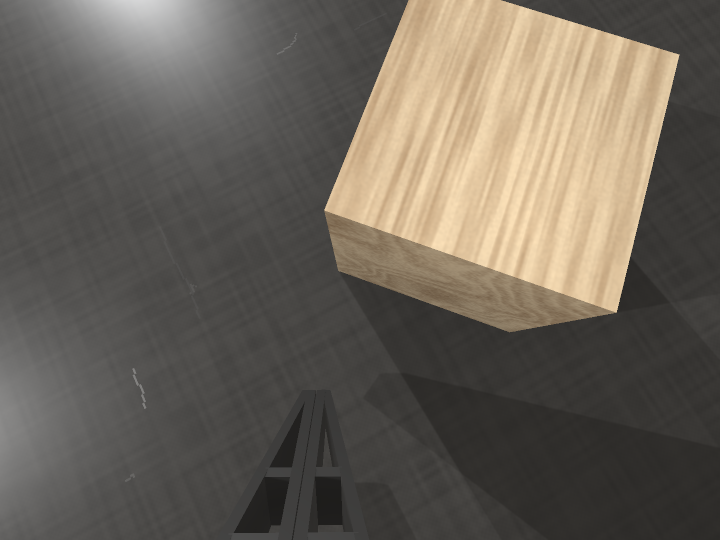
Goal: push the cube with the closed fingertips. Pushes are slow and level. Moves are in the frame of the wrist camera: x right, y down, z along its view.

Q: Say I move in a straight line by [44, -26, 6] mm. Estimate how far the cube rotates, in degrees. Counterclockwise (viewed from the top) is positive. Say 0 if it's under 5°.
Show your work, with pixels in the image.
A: The push goes from [317, 401] to [495, 289].
In the image, it goes mostly right.
The center of mass is at [472, 185]. Projected to the push's height, it's at [461, 203].
The push's line passes below the center of mass.
Pushing right, below the center of mass, turns it counterclockwise.
Answer: 17

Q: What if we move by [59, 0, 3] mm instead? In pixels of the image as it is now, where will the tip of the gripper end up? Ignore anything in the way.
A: [558, 397]

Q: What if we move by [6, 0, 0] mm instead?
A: [343, 401]

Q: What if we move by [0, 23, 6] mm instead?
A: [319, 485]
